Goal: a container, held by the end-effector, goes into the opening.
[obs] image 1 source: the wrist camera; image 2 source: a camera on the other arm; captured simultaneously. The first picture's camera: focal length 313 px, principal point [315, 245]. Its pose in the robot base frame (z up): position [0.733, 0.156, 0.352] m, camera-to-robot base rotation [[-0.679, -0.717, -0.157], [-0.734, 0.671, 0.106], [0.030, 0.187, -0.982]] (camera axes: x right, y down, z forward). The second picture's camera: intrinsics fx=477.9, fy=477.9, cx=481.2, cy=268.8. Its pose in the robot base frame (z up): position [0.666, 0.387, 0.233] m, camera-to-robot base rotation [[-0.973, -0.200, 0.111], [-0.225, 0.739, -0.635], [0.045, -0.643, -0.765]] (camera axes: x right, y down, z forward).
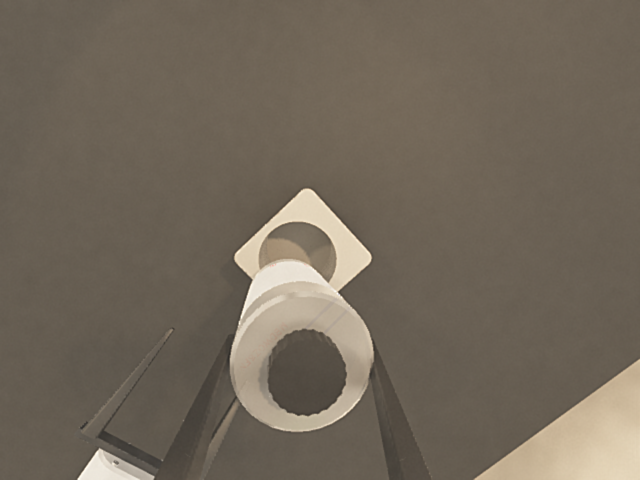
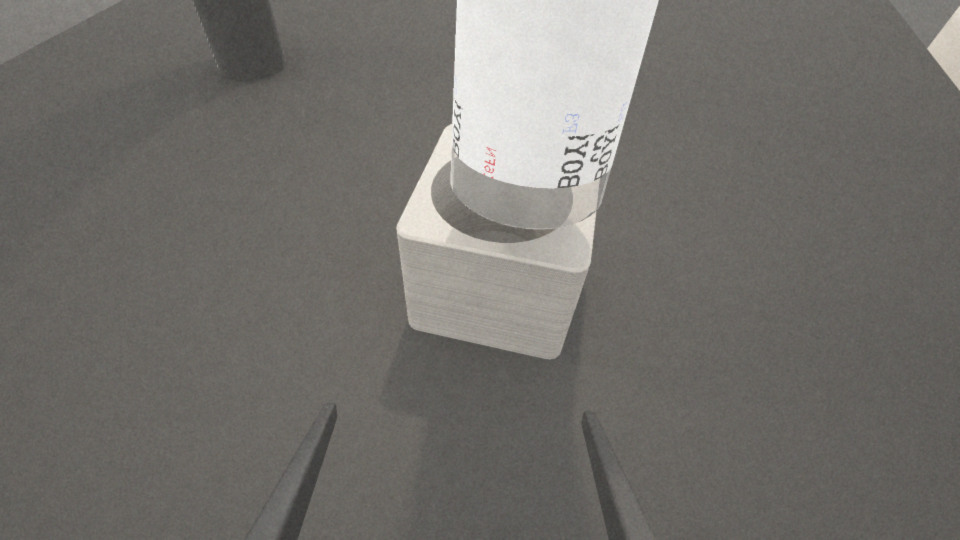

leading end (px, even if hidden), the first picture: [287, 296]
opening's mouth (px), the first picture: [297, 260]
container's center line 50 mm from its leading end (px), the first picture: [291, 313]
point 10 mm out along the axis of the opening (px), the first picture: [297, 262]
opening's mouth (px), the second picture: [502, 191]
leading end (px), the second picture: [525, 187]
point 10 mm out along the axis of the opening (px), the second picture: [503, 175]
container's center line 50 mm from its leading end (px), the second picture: [544, 65]
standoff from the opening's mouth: 24.3 mm
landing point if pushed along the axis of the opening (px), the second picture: [519, 228]
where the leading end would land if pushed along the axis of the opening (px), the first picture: [288, 287]

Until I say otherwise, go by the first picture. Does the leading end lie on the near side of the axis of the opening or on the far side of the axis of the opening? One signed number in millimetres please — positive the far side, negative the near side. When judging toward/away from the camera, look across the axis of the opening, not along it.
26.3

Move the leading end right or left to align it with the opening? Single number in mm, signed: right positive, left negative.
4.4

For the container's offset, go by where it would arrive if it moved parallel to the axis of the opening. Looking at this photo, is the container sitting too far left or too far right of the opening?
It's sitting too far left.

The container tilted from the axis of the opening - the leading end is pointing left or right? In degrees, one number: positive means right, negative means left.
-6

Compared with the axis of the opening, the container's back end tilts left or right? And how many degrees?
right, 6°

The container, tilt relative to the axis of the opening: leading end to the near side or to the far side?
far side

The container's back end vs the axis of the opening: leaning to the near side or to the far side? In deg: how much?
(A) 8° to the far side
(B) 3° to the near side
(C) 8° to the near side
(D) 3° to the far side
C

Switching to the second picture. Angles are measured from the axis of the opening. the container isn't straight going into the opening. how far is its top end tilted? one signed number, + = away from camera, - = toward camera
+9°

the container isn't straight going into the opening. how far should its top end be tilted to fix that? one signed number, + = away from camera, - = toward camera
-9°
